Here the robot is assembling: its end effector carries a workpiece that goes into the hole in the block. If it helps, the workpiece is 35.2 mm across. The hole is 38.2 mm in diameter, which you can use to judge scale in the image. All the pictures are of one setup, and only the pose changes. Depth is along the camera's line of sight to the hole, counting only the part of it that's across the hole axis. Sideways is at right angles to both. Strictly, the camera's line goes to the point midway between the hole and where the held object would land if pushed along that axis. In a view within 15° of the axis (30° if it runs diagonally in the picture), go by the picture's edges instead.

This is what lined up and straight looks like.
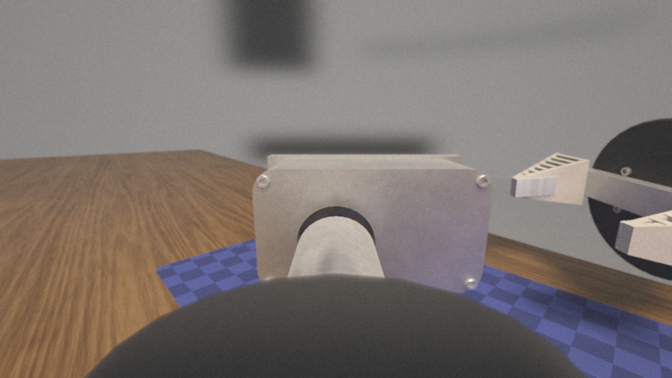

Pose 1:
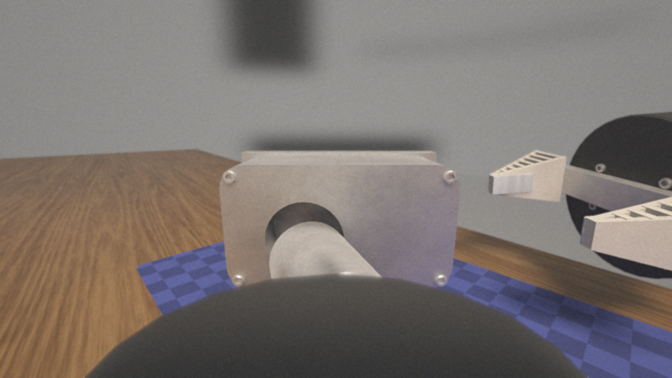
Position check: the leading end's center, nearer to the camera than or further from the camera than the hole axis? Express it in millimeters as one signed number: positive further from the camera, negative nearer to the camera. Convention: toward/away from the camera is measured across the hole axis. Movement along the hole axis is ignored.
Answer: 3.3
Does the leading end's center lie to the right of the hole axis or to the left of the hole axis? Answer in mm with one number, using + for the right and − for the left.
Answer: 4.3

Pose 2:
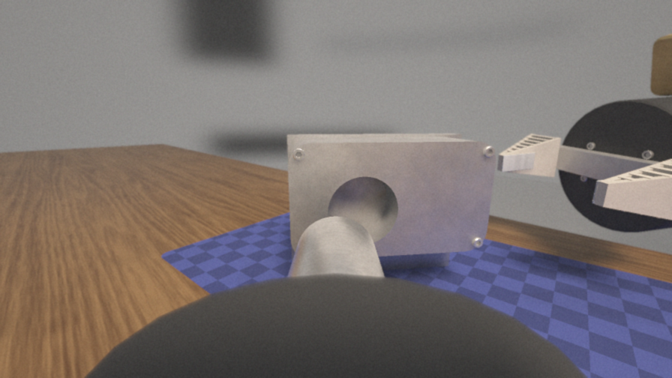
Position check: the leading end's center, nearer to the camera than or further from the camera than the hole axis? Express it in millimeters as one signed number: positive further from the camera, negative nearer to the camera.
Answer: 2.4
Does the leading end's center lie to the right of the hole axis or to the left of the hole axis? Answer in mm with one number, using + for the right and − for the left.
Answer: -20.6

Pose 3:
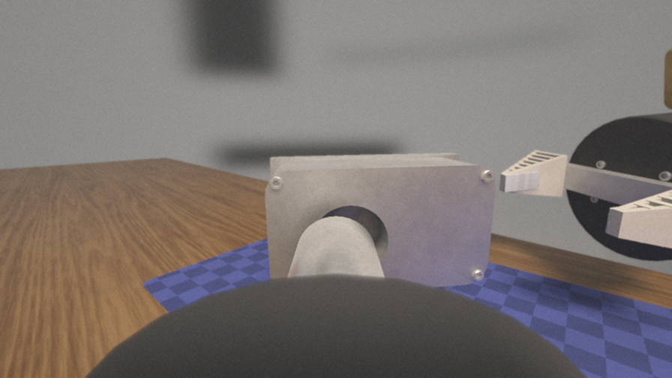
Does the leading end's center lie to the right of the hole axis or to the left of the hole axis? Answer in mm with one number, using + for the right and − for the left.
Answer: -7.6
